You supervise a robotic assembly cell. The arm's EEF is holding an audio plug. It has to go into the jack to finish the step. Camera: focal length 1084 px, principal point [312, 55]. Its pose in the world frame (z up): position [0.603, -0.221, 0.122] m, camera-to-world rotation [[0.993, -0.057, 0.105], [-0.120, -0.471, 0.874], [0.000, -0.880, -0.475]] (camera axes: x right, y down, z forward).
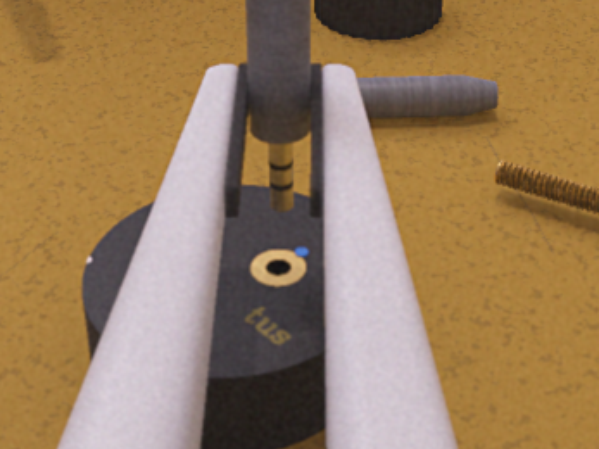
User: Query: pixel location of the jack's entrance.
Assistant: [278, 267]
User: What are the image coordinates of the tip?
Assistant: [281, 207]
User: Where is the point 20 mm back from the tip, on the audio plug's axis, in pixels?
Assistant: [279, 91]
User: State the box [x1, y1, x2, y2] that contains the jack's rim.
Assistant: [265, 259, 291, 276]
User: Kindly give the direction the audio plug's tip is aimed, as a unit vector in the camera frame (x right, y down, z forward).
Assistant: [0.00, 0.88, 0.47]
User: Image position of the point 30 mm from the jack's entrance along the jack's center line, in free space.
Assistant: [275, 97]
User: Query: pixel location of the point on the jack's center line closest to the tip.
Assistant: [277, 212]
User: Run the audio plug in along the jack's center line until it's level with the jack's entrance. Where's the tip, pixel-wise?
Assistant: [282, 262]
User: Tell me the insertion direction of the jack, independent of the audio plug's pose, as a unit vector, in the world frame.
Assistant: [0.00, 0.00, -1.00]
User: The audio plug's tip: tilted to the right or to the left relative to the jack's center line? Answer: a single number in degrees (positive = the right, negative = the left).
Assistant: 0
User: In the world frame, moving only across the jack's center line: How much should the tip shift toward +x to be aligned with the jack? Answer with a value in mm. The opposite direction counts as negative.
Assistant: -1
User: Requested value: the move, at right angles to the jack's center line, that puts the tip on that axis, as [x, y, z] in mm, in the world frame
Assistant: [-0.7, -1.1, 0.0]
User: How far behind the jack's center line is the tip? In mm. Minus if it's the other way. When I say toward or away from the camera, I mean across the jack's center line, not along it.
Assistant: 1
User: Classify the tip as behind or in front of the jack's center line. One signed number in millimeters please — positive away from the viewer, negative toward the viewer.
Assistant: 1
